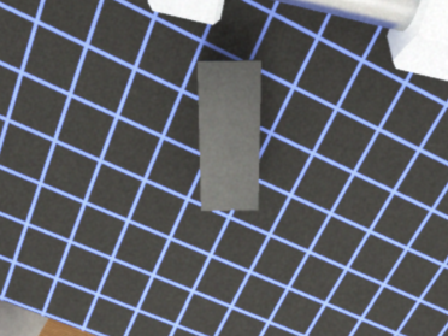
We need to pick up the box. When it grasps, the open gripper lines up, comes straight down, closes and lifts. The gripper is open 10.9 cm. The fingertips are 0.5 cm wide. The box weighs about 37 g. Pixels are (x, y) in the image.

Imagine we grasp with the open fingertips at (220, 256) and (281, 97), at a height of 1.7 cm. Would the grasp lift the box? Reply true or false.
false
